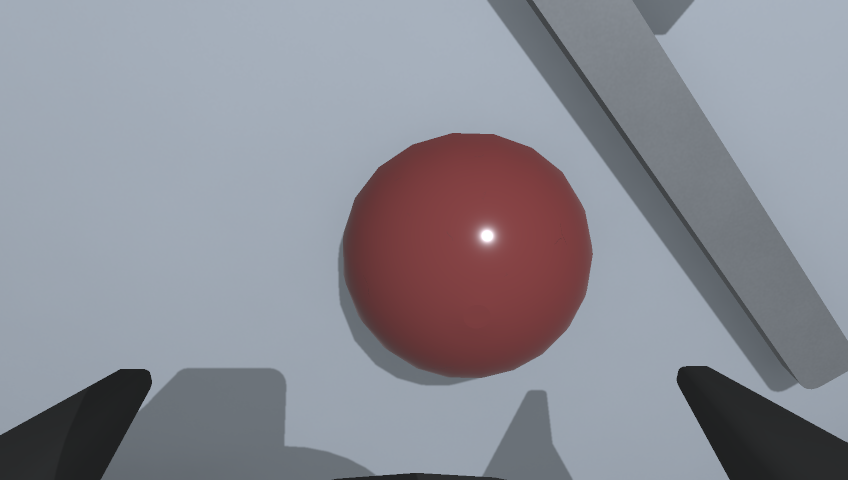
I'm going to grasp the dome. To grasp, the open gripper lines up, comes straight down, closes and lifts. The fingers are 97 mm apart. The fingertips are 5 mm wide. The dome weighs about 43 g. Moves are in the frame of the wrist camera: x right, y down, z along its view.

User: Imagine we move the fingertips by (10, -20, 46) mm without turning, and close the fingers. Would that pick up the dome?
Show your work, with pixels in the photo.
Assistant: Open fingertips: (271, 259) and (642, 258)
Their height above the table: 4 mm
Way in: clear.
The fingers overlap it by 29 mm from their tips.
Width at the pads: 63 mm
Once gripped, the pads press on it about 5° from head-on.
Weight: about 43 g
Center of mass: (469, 274), 0 mm horizontally from the middle of where it's gripped
The pads can hold that.
Answer: Yes.
